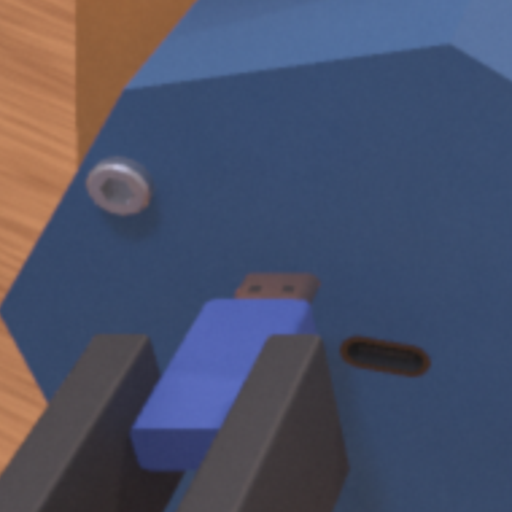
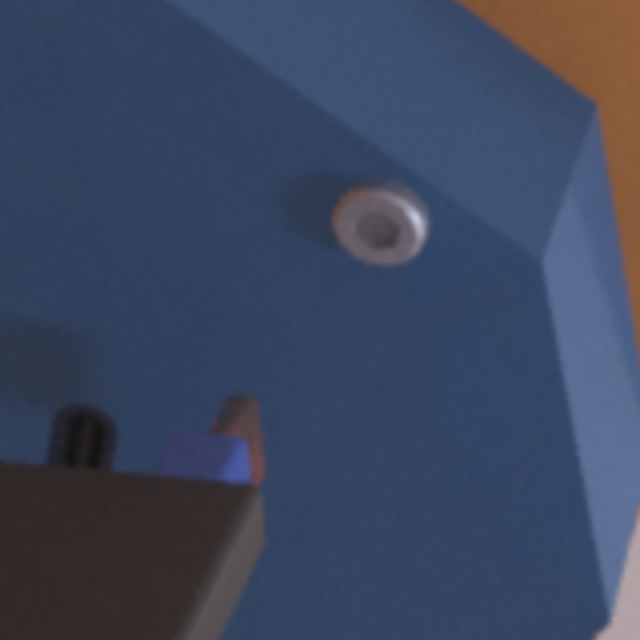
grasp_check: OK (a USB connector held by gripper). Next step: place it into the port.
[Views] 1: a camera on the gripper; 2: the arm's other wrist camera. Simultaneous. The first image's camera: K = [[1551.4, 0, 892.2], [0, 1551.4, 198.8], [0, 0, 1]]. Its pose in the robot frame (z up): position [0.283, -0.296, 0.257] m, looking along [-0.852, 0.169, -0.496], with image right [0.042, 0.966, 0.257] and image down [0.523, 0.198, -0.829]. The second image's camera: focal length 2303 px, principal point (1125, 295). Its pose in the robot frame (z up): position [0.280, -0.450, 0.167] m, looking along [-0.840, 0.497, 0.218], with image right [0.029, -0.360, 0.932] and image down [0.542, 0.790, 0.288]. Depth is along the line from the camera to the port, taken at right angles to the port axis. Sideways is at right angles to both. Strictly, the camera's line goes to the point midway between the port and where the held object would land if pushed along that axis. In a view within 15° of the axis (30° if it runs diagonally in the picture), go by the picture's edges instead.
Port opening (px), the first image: (385, 356)
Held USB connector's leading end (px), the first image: (283, 281)
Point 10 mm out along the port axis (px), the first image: (364, 409)
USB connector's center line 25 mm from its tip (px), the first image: (204, 427)
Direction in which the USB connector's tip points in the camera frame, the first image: [-0.03, -0.53, 0.85]
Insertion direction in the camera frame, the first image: [-0.04, -0.52, 0.85]
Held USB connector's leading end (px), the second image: (245, 436)
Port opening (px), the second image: (80, 457)
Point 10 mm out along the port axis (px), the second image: (33, 537)
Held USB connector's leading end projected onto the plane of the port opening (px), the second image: (266, 394)
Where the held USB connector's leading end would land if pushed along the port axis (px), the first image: (297, 253)
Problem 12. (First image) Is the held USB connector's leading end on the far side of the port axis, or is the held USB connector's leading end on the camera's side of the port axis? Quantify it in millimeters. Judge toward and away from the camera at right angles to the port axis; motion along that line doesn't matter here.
Camera's side, 9.5 mm
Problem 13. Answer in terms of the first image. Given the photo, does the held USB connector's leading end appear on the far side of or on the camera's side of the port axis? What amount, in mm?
Camera's side, 9.5 mm
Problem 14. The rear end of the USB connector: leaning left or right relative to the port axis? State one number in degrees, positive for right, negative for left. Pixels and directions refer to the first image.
-1
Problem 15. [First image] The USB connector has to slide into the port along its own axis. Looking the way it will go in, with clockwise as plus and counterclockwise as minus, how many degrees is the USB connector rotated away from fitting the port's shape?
-13°
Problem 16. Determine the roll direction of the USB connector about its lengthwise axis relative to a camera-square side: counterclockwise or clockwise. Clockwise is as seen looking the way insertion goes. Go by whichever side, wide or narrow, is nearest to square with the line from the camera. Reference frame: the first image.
Counterclockwise
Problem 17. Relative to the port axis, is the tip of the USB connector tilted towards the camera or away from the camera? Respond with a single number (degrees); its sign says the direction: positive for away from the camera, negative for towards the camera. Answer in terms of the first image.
-1
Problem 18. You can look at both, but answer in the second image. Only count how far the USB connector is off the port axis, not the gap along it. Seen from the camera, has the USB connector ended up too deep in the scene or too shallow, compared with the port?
Too shallow
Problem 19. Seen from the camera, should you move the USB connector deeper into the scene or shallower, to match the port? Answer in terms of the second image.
Deeper
